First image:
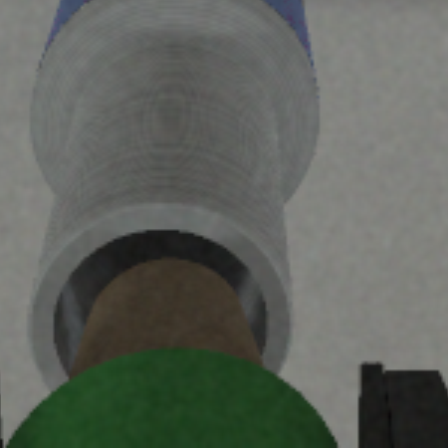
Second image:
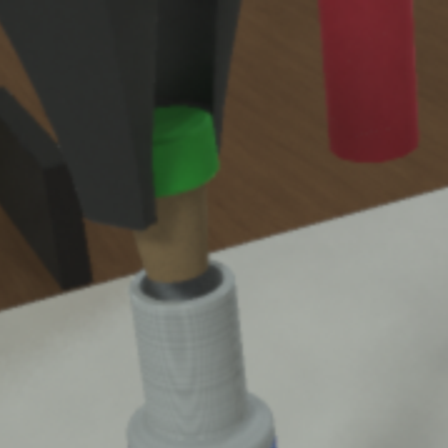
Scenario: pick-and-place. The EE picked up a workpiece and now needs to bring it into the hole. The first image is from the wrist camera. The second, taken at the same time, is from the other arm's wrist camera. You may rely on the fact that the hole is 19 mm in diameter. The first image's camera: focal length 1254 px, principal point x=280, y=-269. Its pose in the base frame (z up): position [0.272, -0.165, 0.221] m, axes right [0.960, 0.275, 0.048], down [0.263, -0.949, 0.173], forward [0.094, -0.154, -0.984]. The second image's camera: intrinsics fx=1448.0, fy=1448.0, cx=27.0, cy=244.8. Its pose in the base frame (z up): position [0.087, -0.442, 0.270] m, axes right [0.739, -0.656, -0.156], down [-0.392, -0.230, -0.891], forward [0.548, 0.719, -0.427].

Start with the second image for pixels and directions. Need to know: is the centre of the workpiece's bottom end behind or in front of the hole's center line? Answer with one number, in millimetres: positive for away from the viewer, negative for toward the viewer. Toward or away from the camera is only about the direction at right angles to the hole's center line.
1.0

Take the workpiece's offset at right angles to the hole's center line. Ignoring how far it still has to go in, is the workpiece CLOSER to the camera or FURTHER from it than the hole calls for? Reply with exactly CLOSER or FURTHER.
FURTHER

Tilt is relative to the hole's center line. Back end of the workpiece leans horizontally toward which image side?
Left

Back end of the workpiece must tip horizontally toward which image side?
Right

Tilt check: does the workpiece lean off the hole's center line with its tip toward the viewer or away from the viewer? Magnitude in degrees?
Toward, 5°

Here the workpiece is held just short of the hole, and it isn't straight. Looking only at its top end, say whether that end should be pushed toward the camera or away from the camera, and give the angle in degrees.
Toward the camera, 5°
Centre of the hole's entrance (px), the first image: x=160, y=327
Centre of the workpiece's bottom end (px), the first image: x=166, y=335
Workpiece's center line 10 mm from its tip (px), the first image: x=167, y=408
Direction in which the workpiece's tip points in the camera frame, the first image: [-0.10, -0.09, 0.99]
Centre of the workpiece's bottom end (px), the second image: x=177, y=269
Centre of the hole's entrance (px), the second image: x=181, y=281
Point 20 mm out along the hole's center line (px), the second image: x=171, y=199
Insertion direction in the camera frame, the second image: [0.16, 0.89, 0.43]
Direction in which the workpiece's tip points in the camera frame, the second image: [0.19, 0.92, 0.35]
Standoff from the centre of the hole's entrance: 2.5 mm
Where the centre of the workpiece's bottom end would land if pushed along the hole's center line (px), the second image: x=178, y=279
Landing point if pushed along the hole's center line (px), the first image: x=167, y=317
